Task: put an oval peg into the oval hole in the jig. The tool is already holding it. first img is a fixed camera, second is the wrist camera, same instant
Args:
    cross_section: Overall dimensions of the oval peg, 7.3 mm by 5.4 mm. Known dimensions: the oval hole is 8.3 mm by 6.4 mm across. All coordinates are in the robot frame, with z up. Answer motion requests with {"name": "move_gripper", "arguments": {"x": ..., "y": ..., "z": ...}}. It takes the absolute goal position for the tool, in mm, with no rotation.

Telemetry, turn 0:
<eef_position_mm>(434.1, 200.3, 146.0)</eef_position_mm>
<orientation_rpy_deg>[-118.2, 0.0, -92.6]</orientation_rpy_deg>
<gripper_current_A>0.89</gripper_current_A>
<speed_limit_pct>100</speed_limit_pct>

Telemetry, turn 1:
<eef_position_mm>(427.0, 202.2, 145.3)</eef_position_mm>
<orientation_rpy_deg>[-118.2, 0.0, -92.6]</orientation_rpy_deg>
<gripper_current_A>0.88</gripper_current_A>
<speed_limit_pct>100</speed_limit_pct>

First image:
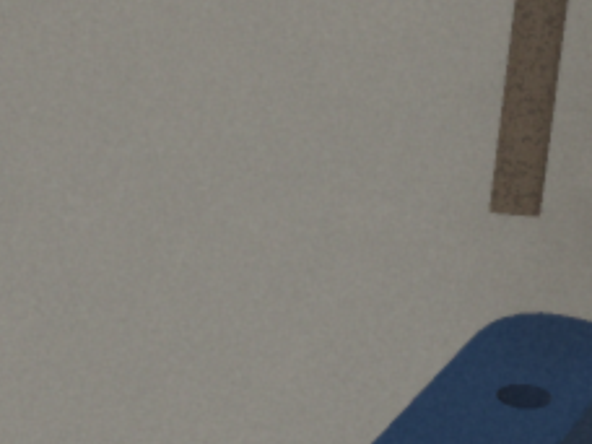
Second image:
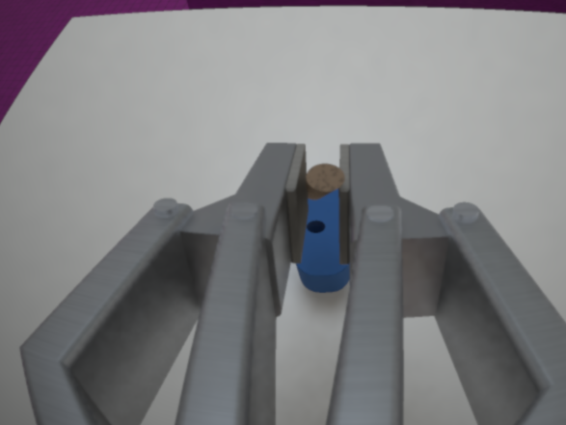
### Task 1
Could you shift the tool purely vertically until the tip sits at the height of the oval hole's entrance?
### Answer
{"name": "move_gripper", "arguments": {"x": 427.0, "y": 202.2, "z": 116.0}}

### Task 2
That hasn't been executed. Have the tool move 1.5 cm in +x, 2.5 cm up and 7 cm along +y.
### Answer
{"name": "move_gripper", "arguments": {"x": 442.0, "y": 272.2, "z": 170.3}}

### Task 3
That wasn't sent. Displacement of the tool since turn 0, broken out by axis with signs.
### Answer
(-7.1, 1.9, -0.7)
